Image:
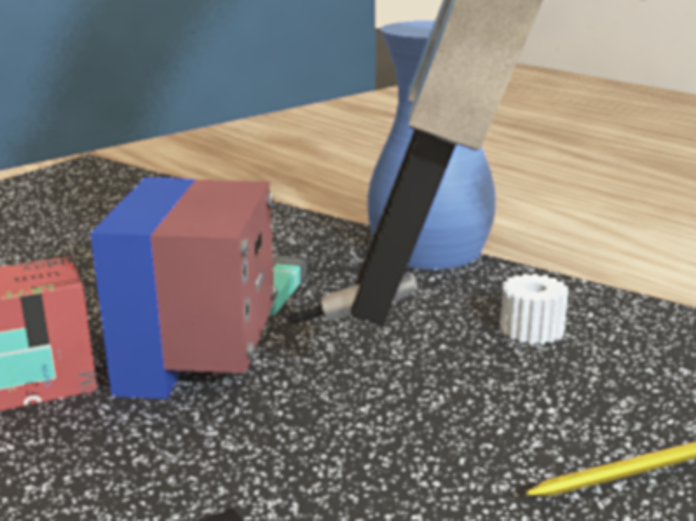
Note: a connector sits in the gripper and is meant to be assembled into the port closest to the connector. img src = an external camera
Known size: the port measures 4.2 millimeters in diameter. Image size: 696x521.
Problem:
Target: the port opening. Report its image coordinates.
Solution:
(247, 309)

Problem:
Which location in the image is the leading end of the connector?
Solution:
(289, 319)

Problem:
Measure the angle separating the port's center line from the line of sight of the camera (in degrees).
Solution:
79°

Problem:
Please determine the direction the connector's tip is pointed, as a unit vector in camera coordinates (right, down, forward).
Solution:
[-0.92, 0.29, 0.28]

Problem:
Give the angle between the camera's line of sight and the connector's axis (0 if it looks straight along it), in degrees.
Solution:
70°

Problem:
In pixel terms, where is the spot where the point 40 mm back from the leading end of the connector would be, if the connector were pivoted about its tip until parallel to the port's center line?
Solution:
(409, 324)

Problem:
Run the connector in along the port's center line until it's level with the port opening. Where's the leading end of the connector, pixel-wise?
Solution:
(248, 318)

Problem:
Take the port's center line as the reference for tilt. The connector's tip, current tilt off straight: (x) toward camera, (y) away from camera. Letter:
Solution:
y

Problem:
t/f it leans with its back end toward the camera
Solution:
true

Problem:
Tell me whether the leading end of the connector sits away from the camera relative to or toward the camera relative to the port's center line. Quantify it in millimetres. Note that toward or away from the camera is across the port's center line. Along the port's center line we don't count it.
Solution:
Hard to tell from this view: somewhere between 0 mm and 12 mm away. A closer look or another angle would help.

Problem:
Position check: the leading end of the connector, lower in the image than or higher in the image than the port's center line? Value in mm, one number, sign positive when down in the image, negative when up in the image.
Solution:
+3

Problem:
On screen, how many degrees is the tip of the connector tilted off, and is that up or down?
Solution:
18°, down

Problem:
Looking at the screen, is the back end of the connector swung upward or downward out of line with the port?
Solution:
upward
